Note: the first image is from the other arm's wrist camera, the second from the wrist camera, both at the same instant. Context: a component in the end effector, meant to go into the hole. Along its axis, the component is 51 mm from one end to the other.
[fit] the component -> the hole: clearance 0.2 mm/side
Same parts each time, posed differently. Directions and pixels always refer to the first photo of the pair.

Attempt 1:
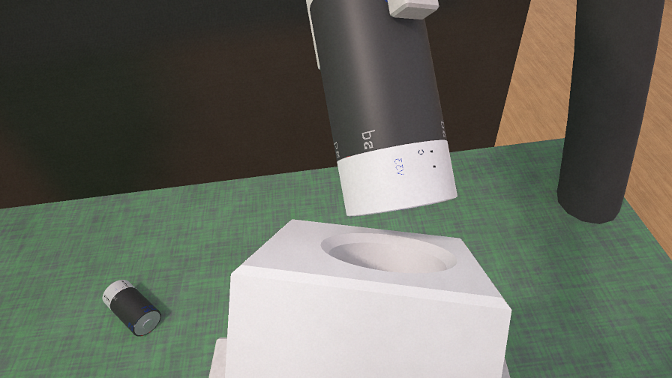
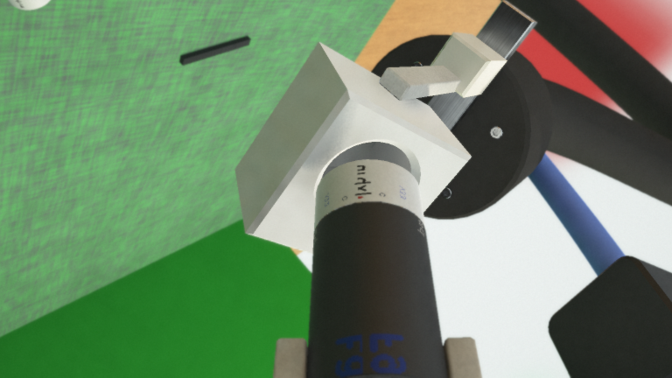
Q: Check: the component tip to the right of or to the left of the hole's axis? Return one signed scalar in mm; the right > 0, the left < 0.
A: 2.0

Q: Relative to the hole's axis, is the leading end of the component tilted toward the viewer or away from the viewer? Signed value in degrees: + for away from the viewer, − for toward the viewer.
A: -6

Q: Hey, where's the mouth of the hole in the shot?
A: [387, 250]

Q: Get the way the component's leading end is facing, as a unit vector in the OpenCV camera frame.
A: [0.18, 0.98, -0.02]

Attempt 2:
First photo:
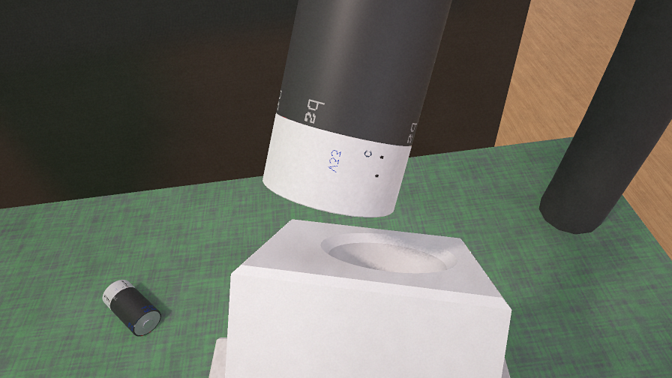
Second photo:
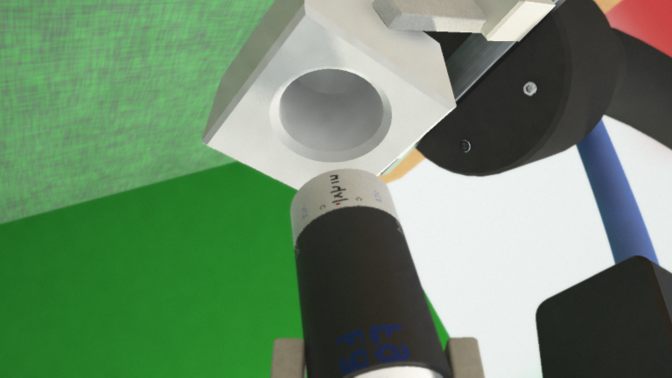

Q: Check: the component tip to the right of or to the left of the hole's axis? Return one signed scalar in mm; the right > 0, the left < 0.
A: -13.5

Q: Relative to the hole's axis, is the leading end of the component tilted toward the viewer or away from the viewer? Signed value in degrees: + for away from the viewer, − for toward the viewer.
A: 5

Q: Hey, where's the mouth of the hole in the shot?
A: [387, 250]

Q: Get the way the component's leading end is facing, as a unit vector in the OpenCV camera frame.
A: [-0.23, 0.95, 0.23]

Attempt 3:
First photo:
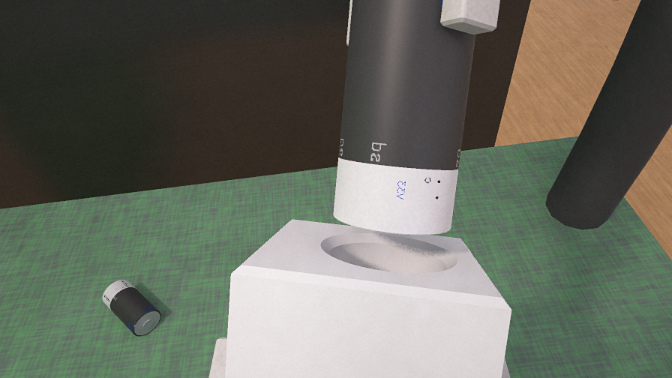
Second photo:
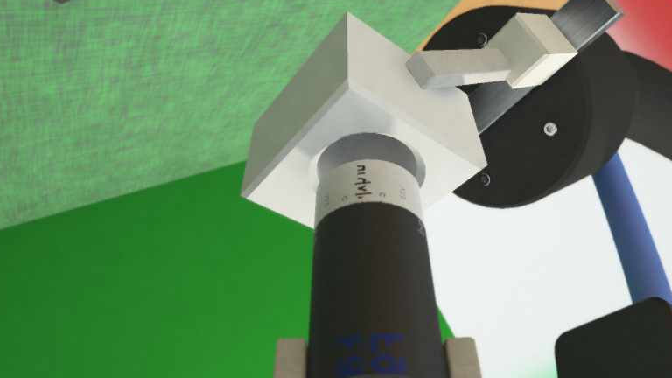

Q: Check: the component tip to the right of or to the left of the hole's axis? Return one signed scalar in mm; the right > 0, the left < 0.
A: 0.0

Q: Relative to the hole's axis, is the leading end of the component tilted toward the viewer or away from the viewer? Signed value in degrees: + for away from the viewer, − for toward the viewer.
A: 0

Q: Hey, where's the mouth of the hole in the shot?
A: [387, 250]

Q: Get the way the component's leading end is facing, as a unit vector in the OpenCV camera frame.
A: [-0.09, 0.99, 0.14]
